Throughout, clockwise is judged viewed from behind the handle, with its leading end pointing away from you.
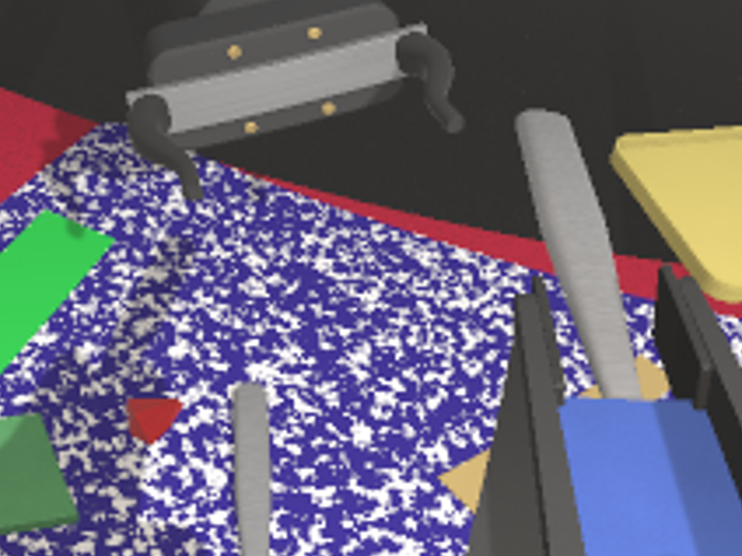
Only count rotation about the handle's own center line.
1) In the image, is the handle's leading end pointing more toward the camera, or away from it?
Away

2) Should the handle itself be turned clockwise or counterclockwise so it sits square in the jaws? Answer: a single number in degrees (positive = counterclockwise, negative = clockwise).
+13
